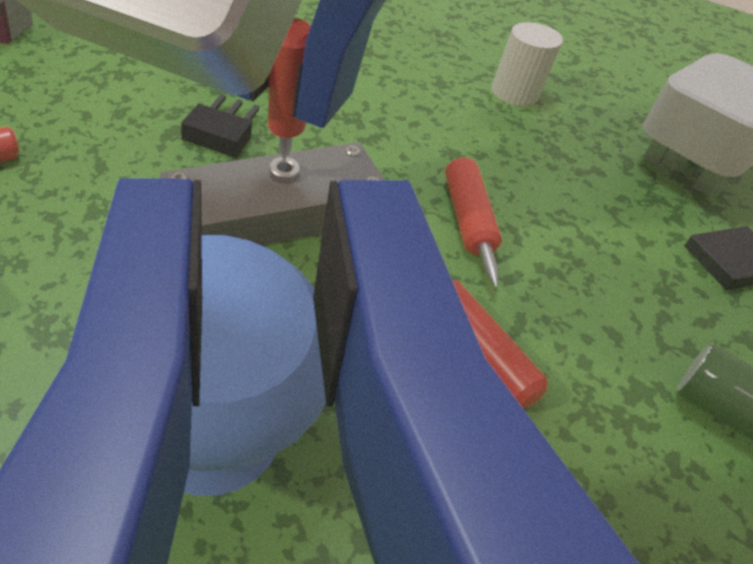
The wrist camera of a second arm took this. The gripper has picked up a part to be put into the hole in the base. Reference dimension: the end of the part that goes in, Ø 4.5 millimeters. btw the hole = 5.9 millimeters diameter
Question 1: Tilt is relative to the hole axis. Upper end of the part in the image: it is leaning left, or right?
left
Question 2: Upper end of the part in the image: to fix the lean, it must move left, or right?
right
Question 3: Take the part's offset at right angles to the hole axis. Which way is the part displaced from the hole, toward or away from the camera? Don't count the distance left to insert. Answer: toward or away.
toward
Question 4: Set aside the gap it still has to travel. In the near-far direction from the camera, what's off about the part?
It's too near the camera.
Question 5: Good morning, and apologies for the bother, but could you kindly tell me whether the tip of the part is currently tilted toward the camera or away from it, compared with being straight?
Away
